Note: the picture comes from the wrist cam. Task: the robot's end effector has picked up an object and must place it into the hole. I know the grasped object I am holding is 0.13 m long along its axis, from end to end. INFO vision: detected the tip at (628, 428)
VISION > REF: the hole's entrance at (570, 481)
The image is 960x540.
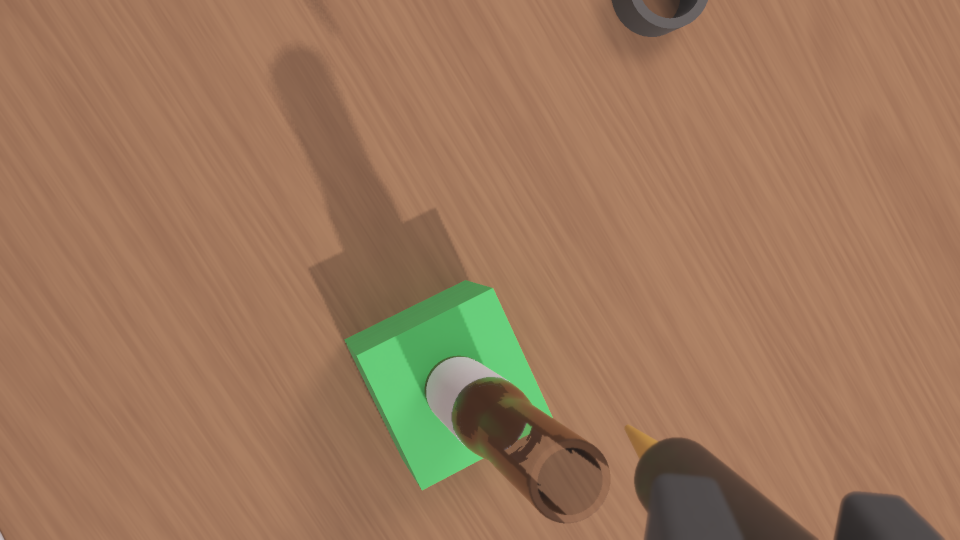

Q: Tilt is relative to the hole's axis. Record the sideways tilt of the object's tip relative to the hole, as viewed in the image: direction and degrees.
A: Right, 12°
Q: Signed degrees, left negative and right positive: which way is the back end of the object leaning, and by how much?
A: -12°
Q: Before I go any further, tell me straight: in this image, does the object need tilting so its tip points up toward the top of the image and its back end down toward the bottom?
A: Yes
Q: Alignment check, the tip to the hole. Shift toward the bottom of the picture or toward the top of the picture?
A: down
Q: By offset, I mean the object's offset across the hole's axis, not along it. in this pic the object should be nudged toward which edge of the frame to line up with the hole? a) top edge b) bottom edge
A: b
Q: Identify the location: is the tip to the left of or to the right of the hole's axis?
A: right
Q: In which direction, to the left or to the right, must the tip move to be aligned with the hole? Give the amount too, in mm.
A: 12.2 mm left
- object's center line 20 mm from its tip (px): (643, 444)
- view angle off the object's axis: 13°
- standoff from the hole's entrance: 2.9 mm
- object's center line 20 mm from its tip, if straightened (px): (663, 447)
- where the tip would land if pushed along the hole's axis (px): (623, 425)
